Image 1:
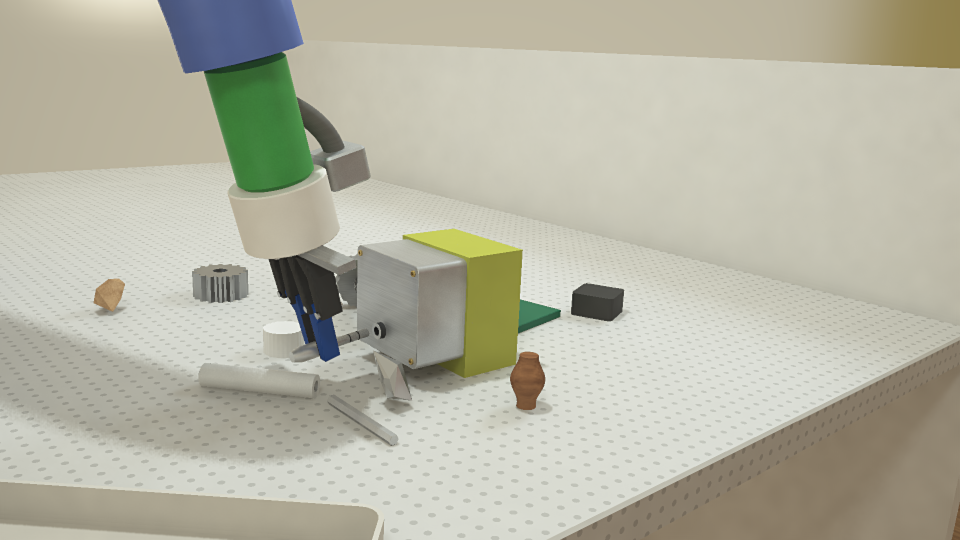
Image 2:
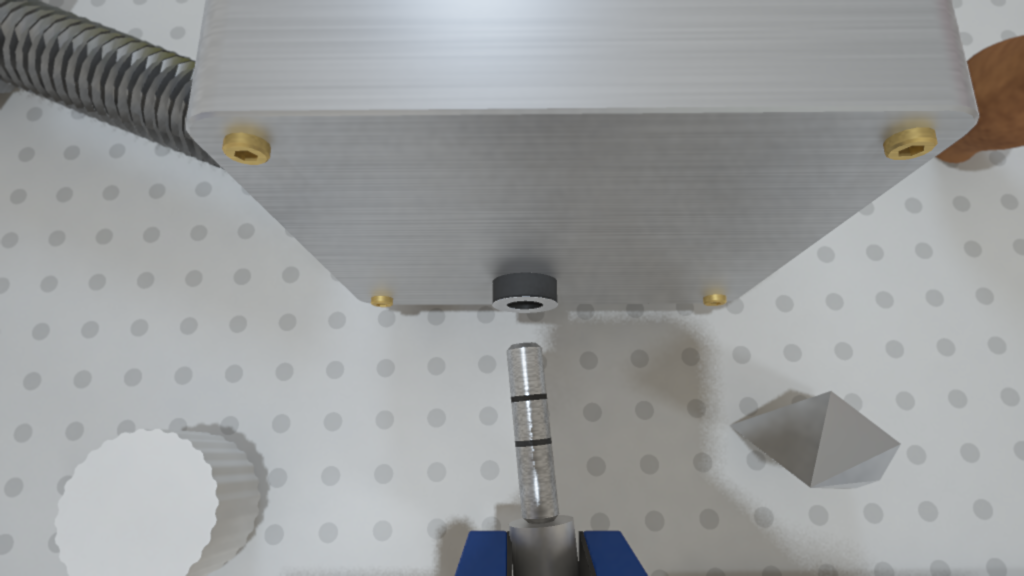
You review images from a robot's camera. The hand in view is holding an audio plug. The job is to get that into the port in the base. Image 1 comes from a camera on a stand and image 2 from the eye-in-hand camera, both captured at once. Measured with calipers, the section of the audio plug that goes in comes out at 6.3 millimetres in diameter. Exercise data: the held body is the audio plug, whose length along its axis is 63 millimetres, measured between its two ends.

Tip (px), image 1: [367, 332]
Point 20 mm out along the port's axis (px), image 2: [525, 417]
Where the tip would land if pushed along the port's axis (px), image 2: [523, 304]
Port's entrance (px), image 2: [525, 305]
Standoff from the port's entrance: 7.3 mm
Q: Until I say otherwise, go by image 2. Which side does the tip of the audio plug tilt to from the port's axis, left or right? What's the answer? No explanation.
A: Left
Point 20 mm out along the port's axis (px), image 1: [352, 336]
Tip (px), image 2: [523, 344]
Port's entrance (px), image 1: [376, 331]
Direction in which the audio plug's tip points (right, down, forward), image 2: [-0.09, -0.98, 0.19]
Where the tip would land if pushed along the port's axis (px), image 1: [376, 330]
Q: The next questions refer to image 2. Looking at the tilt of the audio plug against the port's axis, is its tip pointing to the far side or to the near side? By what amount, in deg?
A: Near side, 4.3°
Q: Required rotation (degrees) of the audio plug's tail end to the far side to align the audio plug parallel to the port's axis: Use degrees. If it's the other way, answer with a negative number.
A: -4.3
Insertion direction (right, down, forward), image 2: [0.00, -0.96, 0.26]
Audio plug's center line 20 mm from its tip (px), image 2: [535, 459]
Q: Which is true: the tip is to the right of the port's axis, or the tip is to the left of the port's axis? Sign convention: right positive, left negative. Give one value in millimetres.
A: -0.3
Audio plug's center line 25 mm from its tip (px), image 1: [338, 341]
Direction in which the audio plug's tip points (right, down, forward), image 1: [0.71, -0.22, 0.67]
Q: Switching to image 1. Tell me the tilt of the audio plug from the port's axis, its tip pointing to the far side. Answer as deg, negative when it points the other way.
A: +3.4
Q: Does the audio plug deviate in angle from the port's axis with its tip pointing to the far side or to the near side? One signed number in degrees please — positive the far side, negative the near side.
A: +3.4
